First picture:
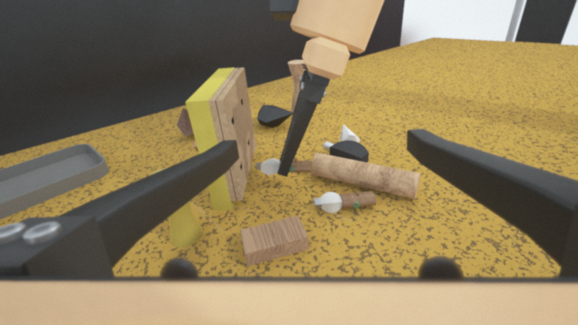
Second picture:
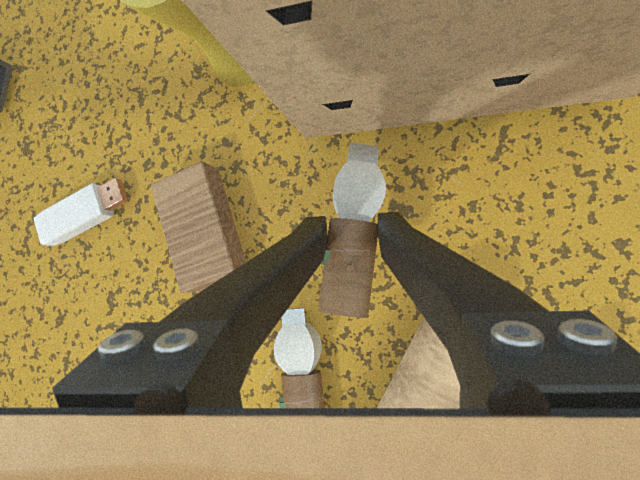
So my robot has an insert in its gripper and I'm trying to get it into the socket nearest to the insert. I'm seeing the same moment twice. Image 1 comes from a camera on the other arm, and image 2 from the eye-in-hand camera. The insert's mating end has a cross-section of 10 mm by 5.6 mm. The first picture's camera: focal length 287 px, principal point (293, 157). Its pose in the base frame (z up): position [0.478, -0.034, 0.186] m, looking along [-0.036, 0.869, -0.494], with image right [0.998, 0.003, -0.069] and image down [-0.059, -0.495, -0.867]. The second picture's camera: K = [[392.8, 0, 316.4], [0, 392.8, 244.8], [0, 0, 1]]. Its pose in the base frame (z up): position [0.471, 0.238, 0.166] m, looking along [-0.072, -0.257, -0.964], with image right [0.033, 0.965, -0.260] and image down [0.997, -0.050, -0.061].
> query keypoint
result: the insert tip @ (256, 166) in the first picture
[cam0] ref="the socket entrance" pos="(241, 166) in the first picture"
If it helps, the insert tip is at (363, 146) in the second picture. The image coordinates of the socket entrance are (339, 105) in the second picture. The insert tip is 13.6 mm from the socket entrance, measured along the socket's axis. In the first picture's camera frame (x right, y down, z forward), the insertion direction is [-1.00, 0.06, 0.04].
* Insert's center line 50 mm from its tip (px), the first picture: (303, 166)
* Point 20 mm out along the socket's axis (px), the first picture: (261, 165)
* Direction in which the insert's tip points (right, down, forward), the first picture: [-0.98, 0.01, 0.19]
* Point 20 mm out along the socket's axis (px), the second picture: (341, 163)
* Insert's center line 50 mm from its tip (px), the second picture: (345, 290)
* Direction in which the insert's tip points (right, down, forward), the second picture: [0.13, -0.99, 0.06]
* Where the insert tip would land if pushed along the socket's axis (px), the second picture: (362, 108)
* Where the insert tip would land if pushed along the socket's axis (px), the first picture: (243, 167)

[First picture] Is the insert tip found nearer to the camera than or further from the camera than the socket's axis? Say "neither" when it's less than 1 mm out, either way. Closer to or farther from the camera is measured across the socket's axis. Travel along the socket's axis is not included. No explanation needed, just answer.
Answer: Further

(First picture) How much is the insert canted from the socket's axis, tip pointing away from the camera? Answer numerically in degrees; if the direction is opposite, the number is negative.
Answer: 9

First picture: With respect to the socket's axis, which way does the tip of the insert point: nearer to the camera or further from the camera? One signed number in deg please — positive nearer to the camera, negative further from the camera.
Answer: -9

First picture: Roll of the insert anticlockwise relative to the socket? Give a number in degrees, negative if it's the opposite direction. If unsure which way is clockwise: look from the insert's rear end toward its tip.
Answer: -14

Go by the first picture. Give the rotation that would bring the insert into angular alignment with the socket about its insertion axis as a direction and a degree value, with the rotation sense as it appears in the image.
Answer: anticlockwise 14 deg
